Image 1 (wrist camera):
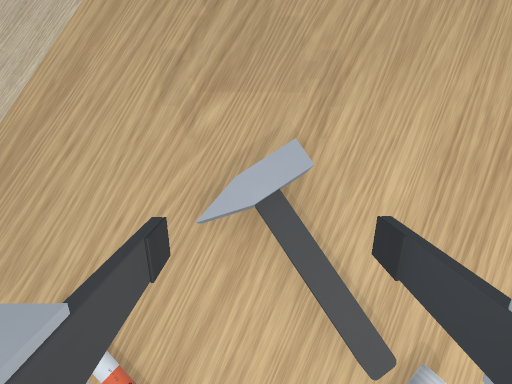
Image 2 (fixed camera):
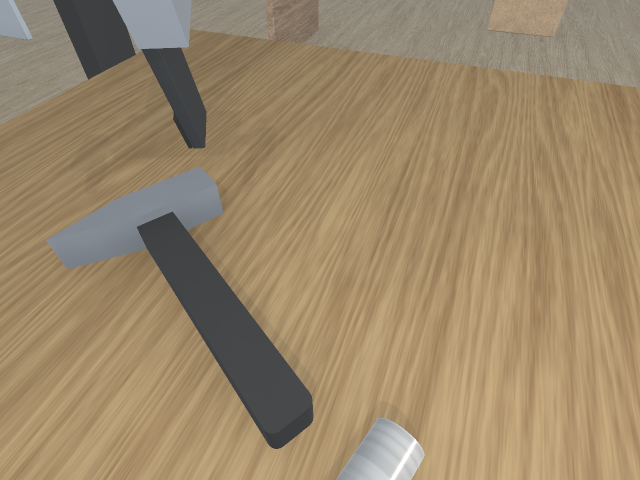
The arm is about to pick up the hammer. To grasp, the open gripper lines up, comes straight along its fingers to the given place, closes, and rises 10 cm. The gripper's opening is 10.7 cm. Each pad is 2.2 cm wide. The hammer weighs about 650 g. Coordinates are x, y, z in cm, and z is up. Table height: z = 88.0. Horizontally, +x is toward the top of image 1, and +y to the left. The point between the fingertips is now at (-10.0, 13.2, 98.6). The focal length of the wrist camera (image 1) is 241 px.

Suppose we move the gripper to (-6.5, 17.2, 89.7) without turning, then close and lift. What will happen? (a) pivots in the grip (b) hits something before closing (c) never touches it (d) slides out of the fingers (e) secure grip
b
